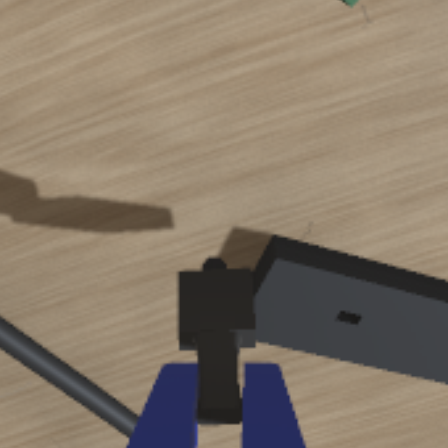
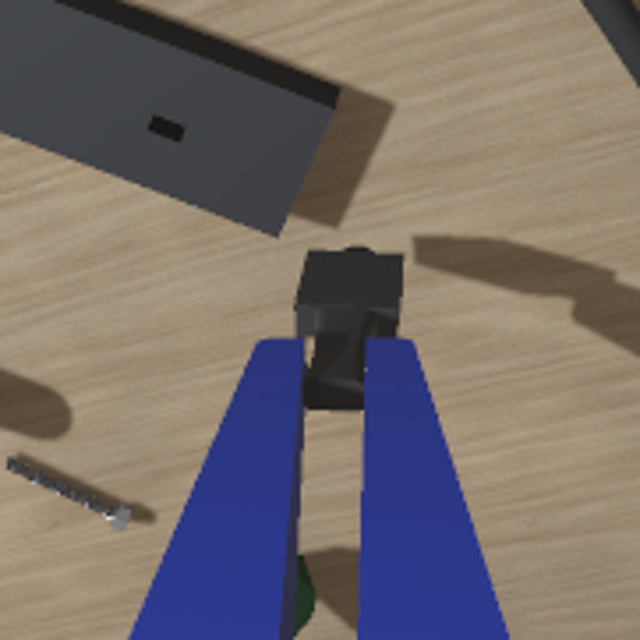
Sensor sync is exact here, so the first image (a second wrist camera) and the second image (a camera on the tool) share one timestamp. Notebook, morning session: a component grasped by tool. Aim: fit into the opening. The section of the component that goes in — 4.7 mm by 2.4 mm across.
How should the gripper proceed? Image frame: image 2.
Tilt the component's back end 3° farther from the camera, pivoting on its tip. Twist it 22° clockwise, as seen from its back end. Move the component 3.3 cm left and 1.0 cm closer to the camera. Then push it straight in.

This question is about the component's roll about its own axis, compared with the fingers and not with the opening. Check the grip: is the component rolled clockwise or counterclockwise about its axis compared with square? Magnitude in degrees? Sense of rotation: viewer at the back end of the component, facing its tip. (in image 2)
Hard to tell from this view: somewhere between 26° clockwise and 4° counterclockwise. A closer look or another angle would help.

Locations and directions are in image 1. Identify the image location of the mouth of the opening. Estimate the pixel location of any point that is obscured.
(349, 317)

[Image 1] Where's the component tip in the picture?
(214, 258)

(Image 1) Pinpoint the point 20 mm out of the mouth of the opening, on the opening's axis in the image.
(362, 390)

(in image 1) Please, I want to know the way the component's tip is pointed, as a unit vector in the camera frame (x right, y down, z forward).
[-0.06, -0.81, 0.58]

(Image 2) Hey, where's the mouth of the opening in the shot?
(166, 128)

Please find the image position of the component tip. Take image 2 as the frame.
(358, 248)

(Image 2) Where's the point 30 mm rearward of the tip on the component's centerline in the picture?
(339, 360)

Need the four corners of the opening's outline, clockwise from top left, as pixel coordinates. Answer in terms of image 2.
(153, 114), (186, 126), (180, 143), (147, 130)

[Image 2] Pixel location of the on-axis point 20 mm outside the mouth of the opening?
(133, 197)

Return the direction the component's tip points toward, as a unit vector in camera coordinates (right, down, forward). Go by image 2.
[0.06, -0.59, 0.81]

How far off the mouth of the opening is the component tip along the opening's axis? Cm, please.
0.0 cm

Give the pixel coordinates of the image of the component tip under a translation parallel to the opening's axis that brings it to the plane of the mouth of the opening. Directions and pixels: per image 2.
(359, 248)

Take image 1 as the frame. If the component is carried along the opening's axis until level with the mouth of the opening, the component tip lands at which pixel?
(214, 258)
